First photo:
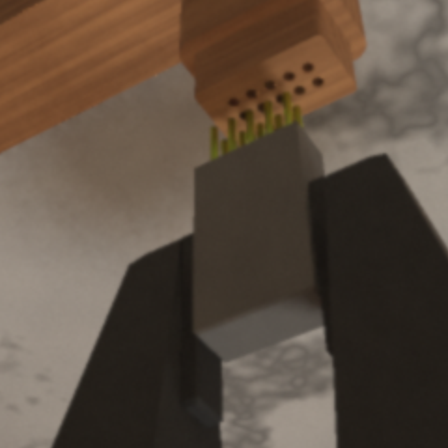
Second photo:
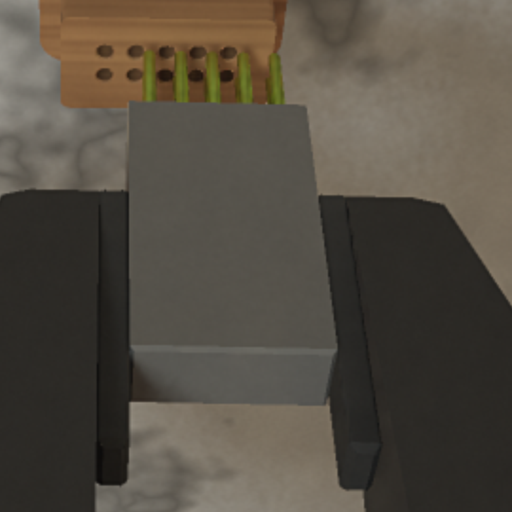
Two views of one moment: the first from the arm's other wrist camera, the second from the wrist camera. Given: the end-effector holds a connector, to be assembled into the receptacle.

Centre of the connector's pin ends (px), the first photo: (254, 118)
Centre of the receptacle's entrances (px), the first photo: (275, 92)
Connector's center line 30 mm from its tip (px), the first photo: (267, 314)
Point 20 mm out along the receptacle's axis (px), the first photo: (283, 213)
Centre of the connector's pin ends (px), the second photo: (210, 68)
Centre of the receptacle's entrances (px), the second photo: (166, 65)
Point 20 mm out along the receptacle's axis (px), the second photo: (174, 243)
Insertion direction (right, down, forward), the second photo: [-0.01, -0.69, 0.73]
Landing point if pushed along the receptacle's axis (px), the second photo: (209, 56)
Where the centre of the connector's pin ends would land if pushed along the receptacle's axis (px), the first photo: (254, 110)
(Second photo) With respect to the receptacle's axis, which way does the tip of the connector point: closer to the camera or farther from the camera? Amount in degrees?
0°
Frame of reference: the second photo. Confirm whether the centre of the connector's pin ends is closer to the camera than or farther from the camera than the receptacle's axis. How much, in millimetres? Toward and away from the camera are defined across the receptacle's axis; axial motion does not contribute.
Closer, 0.7 mm
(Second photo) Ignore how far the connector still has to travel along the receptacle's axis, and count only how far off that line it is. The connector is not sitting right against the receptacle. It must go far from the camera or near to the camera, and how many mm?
Far from the camera, by 0.7 mm.
